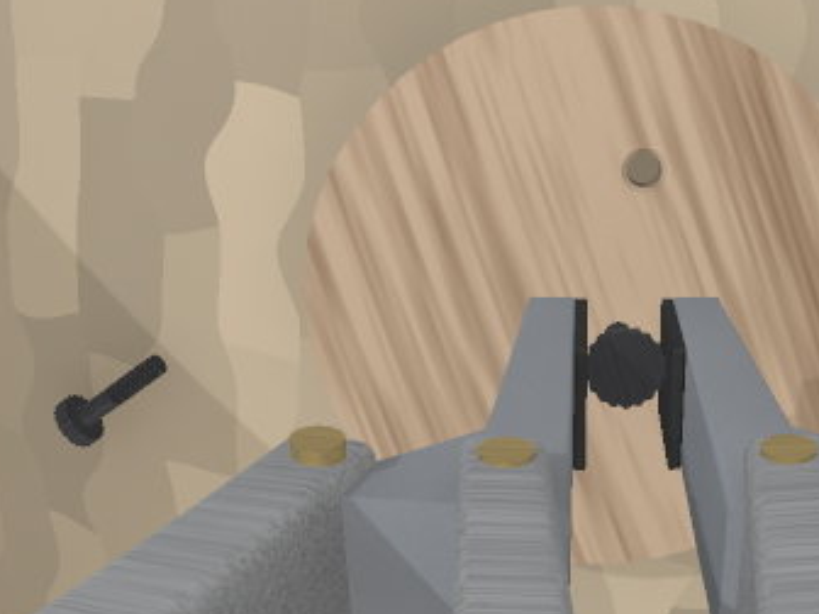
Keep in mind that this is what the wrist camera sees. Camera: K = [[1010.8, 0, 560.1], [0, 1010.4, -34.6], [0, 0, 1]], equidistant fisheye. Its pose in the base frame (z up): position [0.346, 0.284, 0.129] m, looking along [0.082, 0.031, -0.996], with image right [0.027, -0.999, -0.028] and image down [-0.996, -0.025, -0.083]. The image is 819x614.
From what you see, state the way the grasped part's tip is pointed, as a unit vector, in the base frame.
[-0.11, 0.01, -0.99]
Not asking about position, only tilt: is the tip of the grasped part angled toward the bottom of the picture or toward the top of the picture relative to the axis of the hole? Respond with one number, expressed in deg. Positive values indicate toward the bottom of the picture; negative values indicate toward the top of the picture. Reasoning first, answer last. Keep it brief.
Tip at (618, 335)
20 mm back along its center line: (624, 363)
If it were straight, that would be at (622, 380)
The difference has a component of 16.7 px toward the top of the picture
At about 7.68 px/mm, that's 16.7 / 7.68 = 2.2 mm
Its rear end leans asin(2.2 / 20) = 6° that way, so its tip points toward the bottom of the picture
=> 6
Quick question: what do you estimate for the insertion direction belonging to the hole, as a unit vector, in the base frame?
[0.00, 0.00, -1.00]
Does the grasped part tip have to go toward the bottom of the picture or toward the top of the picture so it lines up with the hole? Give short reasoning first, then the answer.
Tip at (618, 335), hole at (644, 170)
Gap along the axis ≈ 12.4 mm
Pushed straight in, it lands at (615, 312)
Its miss has a component of 142.0 px toward the bottom of the picture
Scale that way ≈ 6.45 px/mm
Offset = 142.0 / 6.45 = 22.0 mm
=> up
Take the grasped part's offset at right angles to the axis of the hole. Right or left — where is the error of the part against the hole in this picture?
Left
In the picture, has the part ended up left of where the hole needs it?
Yes
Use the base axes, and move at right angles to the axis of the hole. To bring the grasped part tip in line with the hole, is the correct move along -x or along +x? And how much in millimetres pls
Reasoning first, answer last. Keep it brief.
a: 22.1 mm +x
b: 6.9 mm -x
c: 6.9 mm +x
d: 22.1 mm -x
Move right ≈ 4.1 mm, along [0.03, -1.00, 0.00]
Move toward the bottom of the picture ≈ -22.0 mm, along [-1.00, -0.03, 0.00]
x: 4.1 × 0.03 + -22.0 × -1.0 = 22.1 mm
=> a
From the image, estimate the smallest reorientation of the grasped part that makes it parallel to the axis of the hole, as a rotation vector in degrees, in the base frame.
[0, -6, 0]
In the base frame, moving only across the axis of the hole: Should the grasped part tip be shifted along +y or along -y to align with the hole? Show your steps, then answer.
Move right ≈ 4.1 mm, along [0.03, -1.00, 0.00]
Move toward the bottom of the picture ≈ -22.0 mm, along [-1.00, -0.03, 0.00]
y: 4.1 × -1.0 + -22.0 × -0.03 = -3.4 mm
=> -y
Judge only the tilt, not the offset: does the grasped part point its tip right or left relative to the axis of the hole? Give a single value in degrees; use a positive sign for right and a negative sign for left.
0
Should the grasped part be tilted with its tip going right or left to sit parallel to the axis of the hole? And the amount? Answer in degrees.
0°
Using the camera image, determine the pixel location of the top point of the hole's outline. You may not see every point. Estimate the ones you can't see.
(644, 153)
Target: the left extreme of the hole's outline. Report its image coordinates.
(626, 171)
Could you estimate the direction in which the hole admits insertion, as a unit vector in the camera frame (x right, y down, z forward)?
[0.03, 0.08, 1.00]
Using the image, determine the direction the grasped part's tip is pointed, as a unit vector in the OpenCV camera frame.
[0.02, 0.19, 0.98]
